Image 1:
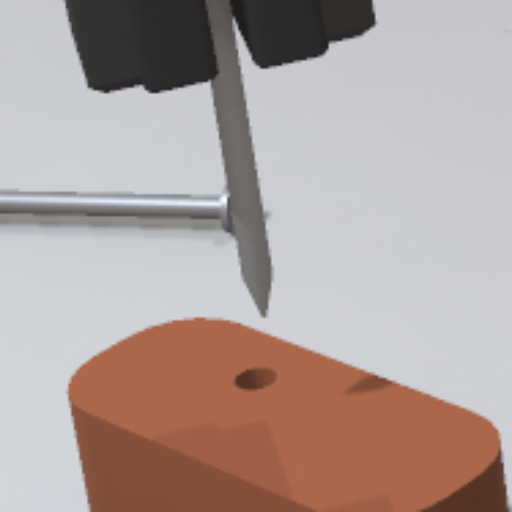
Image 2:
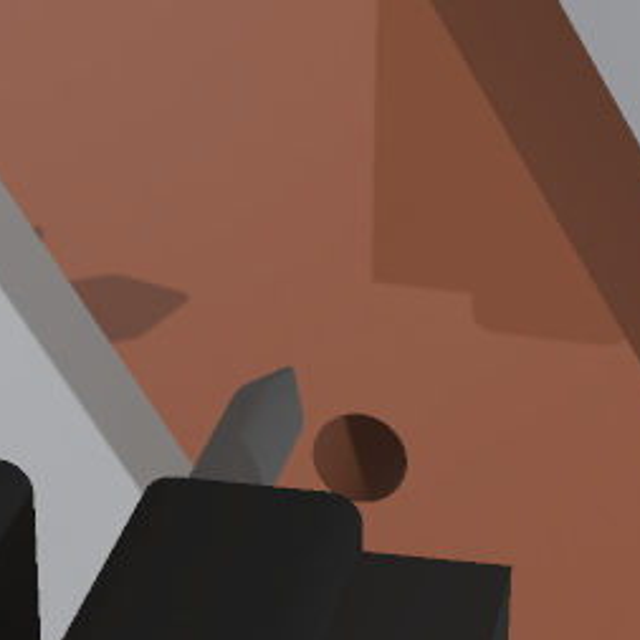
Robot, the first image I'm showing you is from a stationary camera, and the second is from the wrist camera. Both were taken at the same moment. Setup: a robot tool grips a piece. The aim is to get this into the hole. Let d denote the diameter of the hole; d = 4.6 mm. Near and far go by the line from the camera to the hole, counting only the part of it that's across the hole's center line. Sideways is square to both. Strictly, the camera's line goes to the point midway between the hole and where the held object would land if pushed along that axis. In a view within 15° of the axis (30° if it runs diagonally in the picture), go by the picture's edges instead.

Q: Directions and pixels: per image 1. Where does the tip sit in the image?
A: (264, 316)

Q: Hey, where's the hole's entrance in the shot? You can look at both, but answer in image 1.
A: (255, 378)

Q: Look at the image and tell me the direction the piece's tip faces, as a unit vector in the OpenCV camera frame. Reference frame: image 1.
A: [0.10, 0.93, 0.35]

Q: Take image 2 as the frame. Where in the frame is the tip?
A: (289, 371)

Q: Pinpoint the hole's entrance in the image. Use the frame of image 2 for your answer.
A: (359, 458)

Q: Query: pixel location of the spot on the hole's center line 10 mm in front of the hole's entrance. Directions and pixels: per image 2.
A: (319, 541)

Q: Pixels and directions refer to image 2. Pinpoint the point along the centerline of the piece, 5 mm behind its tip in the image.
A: (265, 418)

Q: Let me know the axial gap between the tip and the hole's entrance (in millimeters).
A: 11.8

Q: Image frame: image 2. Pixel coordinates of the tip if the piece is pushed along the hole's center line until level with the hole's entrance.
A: (340, 282)

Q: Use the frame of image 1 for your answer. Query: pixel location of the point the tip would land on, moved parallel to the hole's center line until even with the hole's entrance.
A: (279, 415)

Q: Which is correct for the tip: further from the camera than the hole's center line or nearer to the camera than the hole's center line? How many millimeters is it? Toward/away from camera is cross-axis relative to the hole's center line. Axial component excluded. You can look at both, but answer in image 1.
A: 8.6 mm nearer

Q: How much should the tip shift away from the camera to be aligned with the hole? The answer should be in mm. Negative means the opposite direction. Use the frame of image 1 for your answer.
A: 8.6

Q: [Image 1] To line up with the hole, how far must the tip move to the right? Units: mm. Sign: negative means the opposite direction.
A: -1.9

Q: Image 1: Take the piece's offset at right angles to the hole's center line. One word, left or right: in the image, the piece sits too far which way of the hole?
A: right

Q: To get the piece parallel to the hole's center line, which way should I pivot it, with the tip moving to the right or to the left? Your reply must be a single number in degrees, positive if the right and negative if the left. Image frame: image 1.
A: 0
